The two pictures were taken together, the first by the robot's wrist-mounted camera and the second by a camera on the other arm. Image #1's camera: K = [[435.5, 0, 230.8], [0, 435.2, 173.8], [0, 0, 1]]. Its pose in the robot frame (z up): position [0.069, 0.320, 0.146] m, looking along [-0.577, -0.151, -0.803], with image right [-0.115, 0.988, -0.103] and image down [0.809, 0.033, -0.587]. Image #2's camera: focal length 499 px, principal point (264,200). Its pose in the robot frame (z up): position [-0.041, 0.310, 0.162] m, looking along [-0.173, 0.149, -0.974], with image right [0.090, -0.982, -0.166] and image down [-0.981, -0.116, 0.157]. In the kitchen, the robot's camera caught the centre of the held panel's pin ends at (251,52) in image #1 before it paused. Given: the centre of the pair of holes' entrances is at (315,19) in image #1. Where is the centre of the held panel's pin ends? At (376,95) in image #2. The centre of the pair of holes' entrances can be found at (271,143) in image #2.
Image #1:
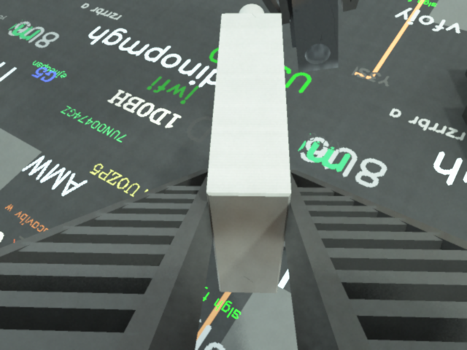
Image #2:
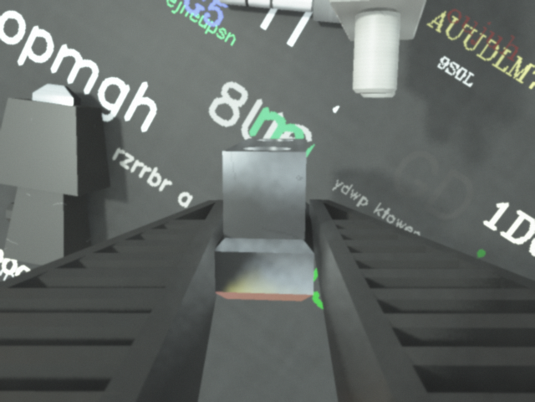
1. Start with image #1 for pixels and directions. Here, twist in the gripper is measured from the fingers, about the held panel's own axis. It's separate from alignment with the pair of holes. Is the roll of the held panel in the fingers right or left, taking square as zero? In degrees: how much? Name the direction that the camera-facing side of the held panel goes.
0.0 deg
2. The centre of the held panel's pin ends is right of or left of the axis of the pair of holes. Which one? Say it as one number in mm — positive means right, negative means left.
-19.7
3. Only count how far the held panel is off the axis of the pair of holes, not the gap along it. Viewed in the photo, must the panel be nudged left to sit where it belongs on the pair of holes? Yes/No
No
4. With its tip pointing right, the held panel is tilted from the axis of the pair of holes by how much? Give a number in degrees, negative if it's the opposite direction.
0.2
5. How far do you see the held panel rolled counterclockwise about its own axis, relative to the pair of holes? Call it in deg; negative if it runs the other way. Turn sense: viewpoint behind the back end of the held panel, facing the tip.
-9.6
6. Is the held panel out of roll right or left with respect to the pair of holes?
right
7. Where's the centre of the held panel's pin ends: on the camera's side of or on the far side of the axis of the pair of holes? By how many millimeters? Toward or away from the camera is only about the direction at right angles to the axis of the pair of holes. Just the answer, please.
far side, 2.5 mm
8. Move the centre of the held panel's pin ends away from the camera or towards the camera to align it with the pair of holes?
towards
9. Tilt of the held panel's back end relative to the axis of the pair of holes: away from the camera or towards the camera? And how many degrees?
0.0 deg
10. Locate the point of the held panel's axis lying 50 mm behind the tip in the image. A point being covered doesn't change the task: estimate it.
(249,190)
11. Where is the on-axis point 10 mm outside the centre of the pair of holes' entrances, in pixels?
(318,40)
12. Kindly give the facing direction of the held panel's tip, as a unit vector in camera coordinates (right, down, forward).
[0.04, -0.80, 0.60]
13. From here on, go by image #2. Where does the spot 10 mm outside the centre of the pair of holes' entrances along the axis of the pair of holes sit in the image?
(271,90)
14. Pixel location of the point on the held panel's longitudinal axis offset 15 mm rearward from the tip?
(379,12)
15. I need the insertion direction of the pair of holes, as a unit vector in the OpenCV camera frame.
[0.00, 0.98, 0.17]
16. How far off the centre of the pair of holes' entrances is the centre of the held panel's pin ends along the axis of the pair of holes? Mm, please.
9.2 mm
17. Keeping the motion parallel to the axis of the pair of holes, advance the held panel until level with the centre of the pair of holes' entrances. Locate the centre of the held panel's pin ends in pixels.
(374,144)
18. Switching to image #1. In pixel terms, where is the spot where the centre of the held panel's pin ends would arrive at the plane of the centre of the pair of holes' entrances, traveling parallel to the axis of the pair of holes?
(251,34)
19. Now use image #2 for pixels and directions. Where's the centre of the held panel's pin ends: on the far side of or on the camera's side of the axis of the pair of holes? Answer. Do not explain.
far side
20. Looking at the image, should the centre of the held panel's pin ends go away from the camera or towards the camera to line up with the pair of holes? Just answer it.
towards
